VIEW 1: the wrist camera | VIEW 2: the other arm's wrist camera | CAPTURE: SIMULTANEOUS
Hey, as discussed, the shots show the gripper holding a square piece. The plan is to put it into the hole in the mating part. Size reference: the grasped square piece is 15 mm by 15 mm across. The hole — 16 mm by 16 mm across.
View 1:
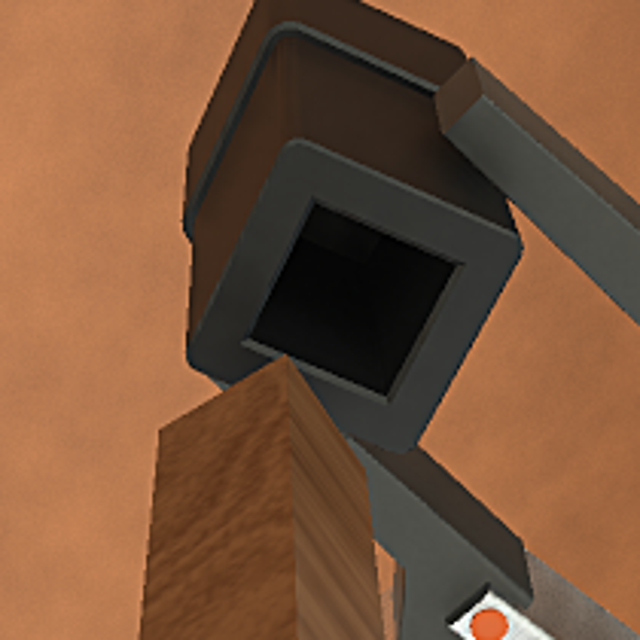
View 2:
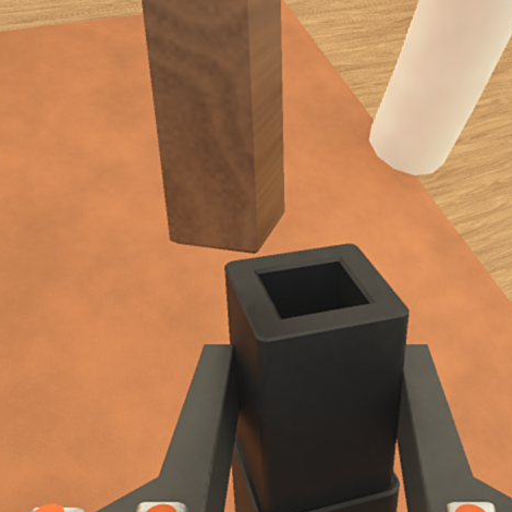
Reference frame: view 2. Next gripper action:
Twist the square piece 33° anticlockwise, as seen from its tail end. Move the square piece 14.1 mm to the right. Then push it straight in.

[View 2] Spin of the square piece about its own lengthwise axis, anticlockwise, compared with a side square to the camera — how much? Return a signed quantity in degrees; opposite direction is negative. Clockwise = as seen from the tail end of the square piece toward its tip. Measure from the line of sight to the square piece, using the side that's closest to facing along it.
-22
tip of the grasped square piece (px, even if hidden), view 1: (262, 445)
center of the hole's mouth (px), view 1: (351, 304)
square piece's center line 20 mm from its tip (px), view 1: (264, 539)
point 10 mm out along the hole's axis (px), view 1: (356, 341)
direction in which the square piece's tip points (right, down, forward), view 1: [0.03, -0.50, 0.86]
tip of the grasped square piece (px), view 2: (229, 231)
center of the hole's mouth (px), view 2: (312, 285)
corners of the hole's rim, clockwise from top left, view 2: (257, 270), (338, 258), (371, 301), (281, 317)
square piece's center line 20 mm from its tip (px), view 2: (222, 114)
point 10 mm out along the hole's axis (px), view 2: (312, 235)
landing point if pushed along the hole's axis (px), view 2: (233, 286)
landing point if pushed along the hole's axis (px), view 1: (262, 400)
